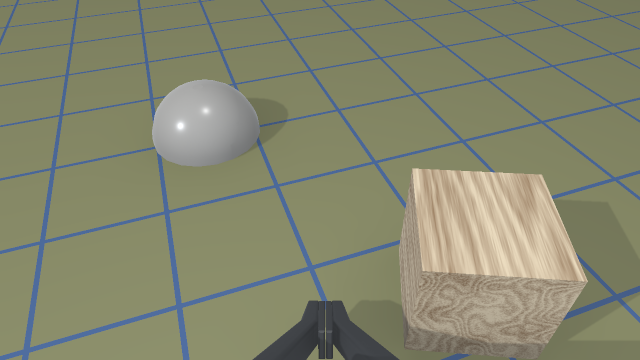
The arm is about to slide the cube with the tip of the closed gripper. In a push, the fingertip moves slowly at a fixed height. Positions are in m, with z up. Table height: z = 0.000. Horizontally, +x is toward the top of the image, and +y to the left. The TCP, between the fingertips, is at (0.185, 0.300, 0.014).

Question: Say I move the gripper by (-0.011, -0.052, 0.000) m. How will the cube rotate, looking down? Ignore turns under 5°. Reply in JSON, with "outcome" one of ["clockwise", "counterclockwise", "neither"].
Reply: {"outcome": "counterclockwise"}
